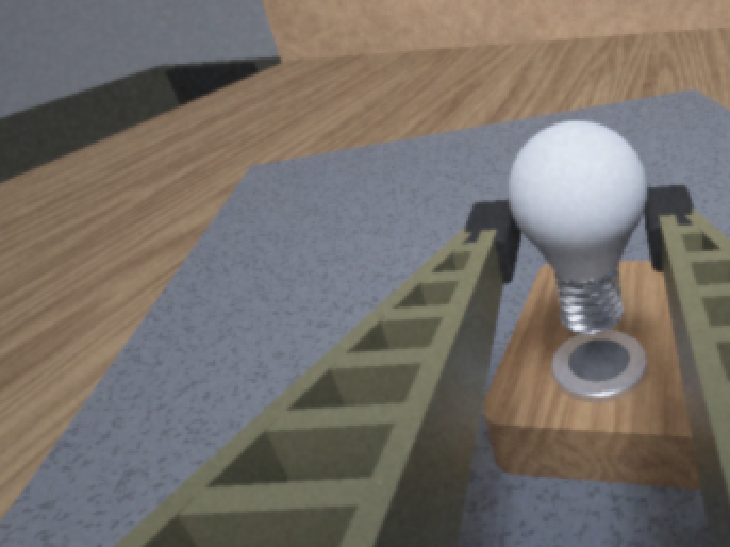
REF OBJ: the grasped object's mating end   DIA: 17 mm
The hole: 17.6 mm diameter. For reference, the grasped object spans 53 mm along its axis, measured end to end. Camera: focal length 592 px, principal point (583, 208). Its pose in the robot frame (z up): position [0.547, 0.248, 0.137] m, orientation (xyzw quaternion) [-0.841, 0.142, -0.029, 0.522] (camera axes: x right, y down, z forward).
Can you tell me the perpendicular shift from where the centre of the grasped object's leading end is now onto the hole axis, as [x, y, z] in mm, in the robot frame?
[1.2, 3.2, 0.0]

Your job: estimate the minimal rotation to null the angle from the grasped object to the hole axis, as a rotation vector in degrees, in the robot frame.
[0, 0, 0]

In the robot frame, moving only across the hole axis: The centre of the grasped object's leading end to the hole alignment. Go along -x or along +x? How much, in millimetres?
1 mm +x

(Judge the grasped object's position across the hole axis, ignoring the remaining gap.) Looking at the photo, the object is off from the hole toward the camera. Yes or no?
Yes

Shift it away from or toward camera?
Away

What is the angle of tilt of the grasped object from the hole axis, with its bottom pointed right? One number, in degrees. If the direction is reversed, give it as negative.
0

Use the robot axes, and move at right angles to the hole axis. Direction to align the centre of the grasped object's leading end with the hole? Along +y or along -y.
+y
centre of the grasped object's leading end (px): (592, 315)
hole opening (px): (598, 359)
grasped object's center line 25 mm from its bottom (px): (582, 234)
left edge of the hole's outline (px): (568, 363)
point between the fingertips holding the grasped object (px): (581, 214)
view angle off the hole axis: 49°
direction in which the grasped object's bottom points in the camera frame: [0.10, 0.89, 0.45]
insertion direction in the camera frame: [0.10, 0.89, 0.45]
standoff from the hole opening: 18 mm
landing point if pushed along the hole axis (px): (598, 367)
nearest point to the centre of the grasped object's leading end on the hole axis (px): (593, 308)
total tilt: 0°
